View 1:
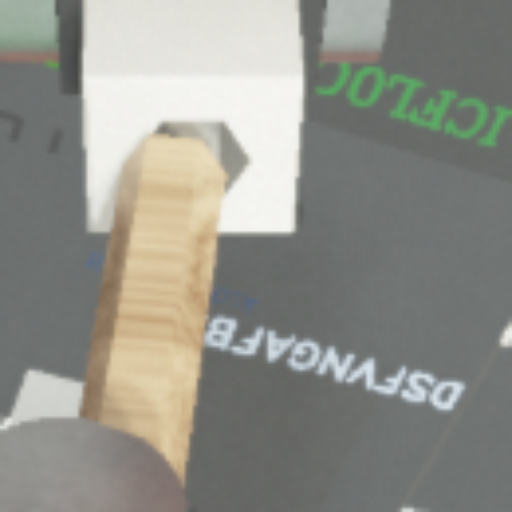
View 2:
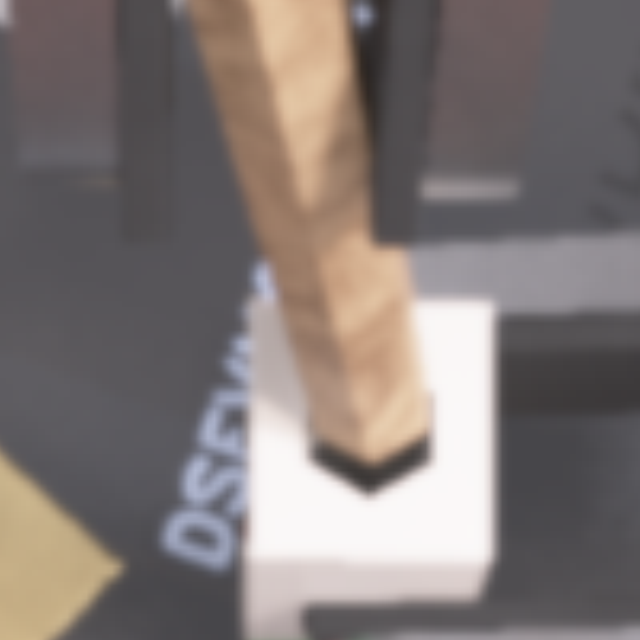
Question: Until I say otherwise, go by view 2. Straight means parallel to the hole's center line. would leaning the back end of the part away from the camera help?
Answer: no

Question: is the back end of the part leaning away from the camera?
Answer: yes

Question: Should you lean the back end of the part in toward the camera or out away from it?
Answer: toward

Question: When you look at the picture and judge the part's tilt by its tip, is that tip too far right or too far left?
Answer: The tip is too far right.

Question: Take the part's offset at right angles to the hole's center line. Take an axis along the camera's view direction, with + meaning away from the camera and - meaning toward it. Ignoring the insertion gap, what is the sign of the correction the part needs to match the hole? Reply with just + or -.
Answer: -

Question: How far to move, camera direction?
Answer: 1.3 mm toward the camera.

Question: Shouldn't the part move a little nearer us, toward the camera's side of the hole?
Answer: Yes
